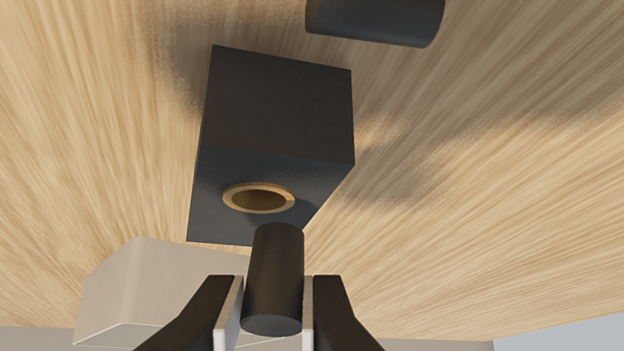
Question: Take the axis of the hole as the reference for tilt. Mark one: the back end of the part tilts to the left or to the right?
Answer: left
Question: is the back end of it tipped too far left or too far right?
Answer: left
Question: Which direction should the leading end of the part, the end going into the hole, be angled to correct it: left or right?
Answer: left
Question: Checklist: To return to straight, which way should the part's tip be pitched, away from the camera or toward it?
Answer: The tip should be pitched 11° toward the camera.
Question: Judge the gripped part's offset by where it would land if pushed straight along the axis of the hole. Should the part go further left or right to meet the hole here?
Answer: left
